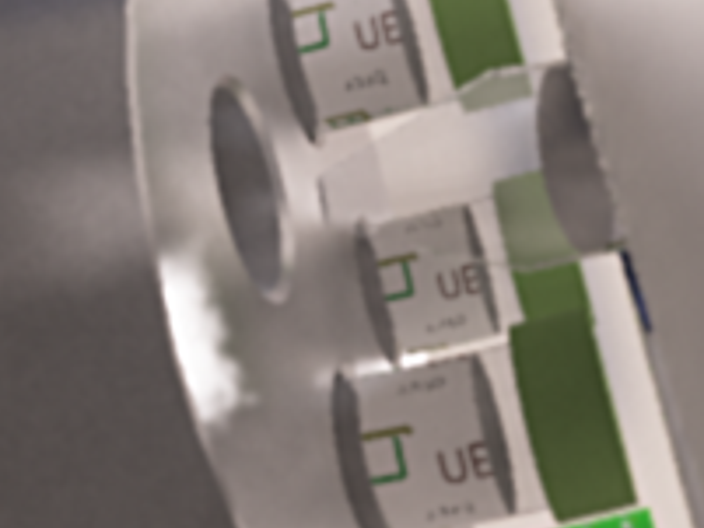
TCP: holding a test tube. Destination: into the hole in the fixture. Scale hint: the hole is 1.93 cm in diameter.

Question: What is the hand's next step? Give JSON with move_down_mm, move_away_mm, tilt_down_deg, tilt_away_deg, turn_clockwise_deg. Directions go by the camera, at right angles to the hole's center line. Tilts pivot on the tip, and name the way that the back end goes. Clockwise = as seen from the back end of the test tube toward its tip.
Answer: {"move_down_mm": -2.4, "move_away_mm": 5.4, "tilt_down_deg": -5, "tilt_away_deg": -20, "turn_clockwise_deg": 0}
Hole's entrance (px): (254, 187)
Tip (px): (322, 201)
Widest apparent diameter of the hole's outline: 213 px
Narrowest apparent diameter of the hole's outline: 61 px
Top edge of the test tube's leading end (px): (318, 175)
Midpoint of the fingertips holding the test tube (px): (624, 137)
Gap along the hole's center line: 7.0 mm
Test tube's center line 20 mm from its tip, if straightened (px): (557, 142)
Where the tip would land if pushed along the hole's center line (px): (243, 218)
